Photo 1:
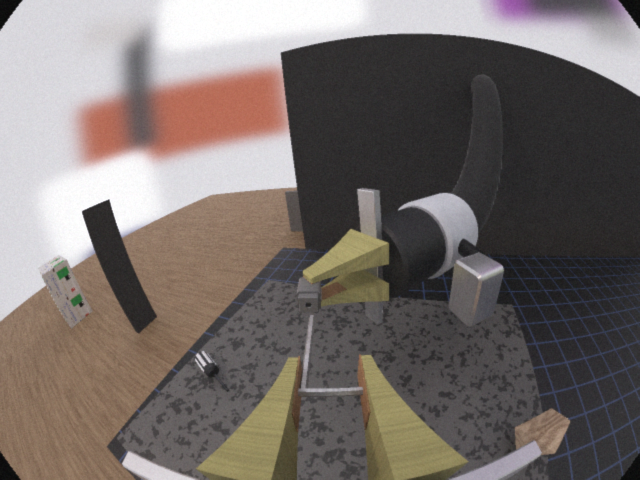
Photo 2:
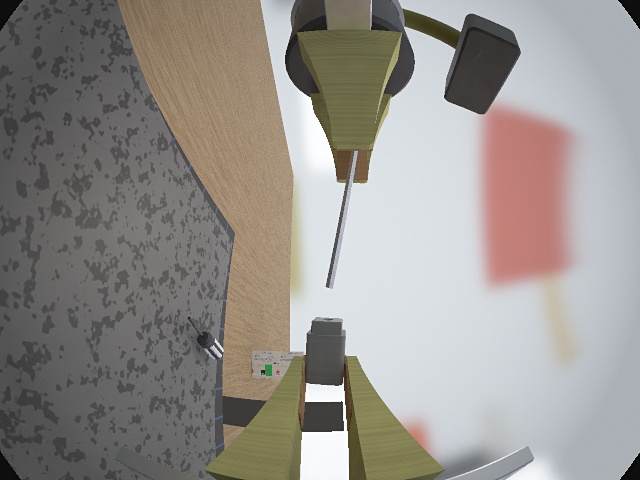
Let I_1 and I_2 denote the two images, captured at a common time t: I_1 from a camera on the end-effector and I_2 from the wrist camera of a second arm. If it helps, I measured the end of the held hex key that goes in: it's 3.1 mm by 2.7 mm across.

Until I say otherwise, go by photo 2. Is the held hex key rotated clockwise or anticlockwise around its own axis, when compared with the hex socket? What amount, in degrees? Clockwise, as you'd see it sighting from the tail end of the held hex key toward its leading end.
Can't tell exactly from this view: somewhere between 24° clockwise and 21° anticlockwise. A closer look or another angle would help.
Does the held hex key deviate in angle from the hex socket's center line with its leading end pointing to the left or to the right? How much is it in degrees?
left, 9°
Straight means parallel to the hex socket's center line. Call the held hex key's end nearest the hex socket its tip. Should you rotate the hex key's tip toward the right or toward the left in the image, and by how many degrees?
Toward the right, 9°
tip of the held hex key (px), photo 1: (312,316)
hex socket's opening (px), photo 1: (308,305)
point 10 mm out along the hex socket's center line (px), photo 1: (307,314)
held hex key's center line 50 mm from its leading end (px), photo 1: (304,377)
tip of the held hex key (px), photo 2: (329,288)
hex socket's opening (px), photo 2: (328,319)
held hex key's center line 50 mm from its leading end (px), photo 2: (352,166)
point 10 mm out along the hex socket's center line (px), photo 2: (329,293)
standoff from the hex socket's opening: 12.0 mm
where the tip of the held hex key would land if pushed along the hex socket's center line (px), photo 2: (327,320)
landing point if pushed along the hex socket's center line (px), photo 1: (313,305)
